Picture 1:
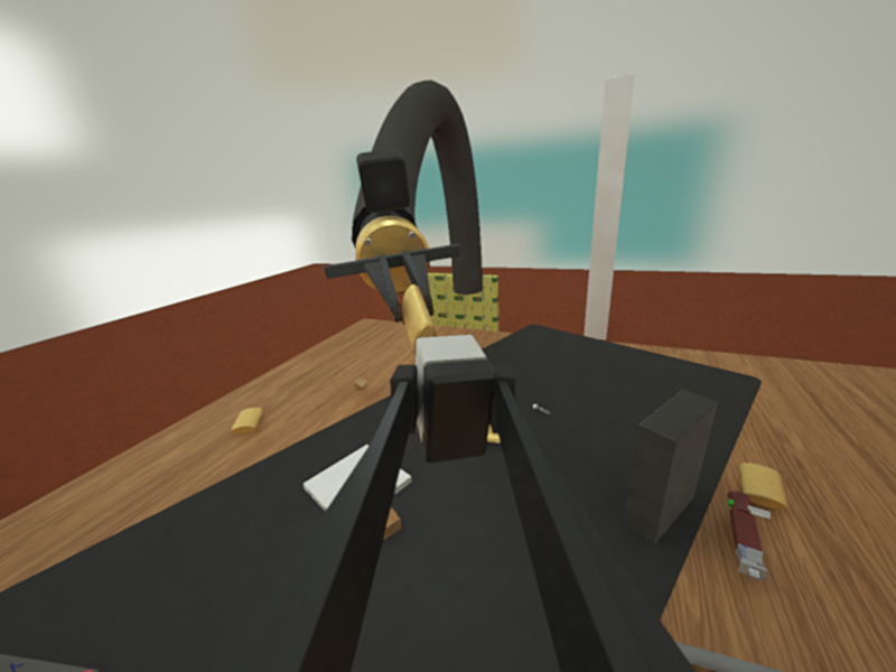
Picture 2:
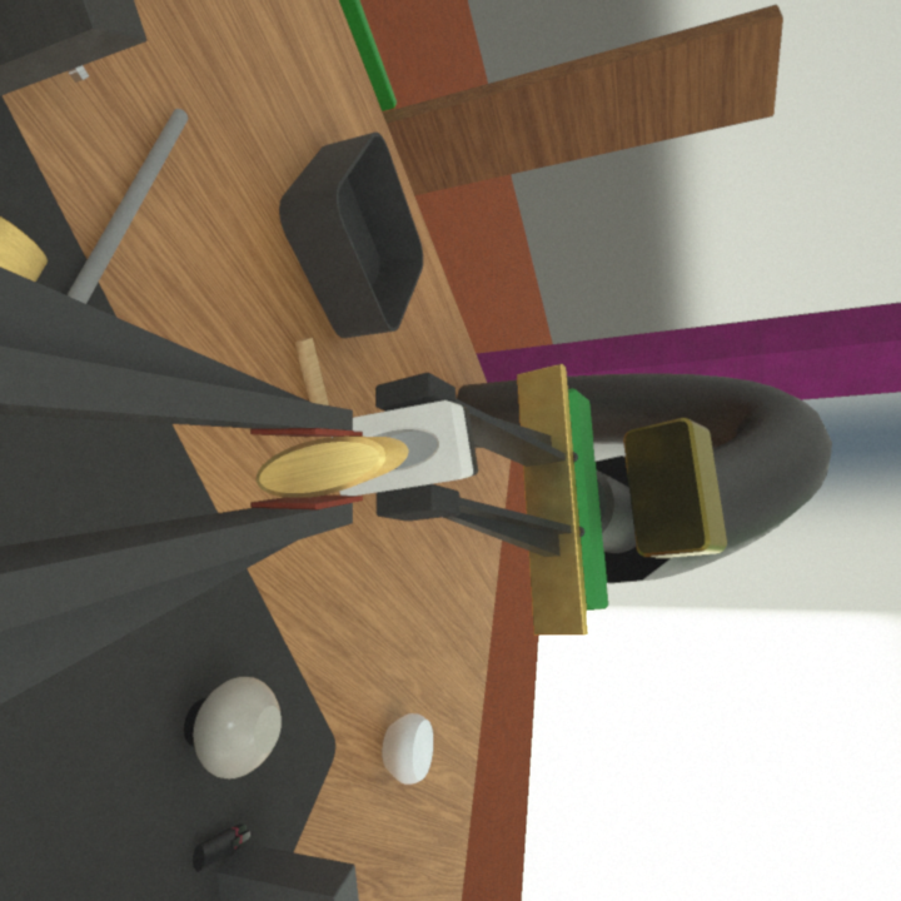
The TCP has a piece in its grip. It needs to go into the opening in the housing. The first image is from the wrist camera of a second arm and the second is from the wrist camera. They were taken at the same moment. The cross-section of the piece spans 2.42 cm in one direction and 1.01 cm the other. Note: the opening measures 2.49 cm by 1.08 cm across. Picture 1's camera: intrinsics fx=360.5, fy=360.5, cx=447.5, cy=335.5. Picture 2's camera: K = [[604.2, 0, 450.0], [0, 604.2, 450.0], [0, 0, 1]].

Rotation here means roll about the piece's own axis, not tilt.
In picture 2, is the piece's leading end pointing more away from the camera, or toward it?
away
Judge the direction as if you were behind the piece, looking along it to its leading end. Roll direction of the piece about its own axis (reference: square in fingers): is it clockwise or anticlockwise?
anticlockwise
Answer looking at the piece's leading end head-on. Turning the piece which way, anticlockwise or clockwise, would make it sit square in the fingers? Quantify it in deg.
12 deg anticlockwise
